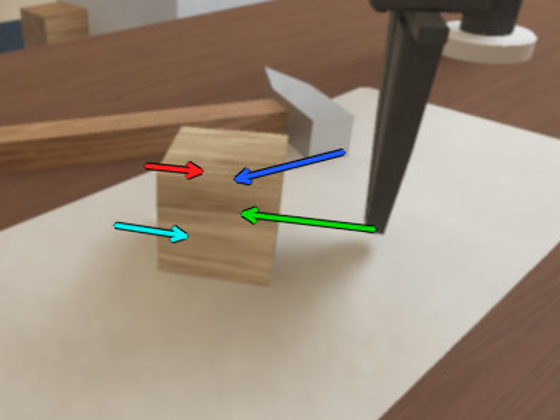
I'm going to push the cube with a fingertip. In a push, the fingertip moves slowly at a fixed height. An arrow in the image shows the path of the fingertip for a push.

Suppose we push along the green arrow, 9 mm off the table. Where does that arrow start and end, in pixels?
From (373, 229) to (244, 214)

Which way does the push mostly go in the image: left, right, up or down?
left

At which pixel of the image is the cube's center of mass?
(223, 202)

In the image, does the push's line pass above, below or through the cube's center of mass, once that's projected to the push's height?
Above it

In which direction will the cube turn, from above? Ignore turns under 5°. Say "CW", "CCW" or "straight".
CCW
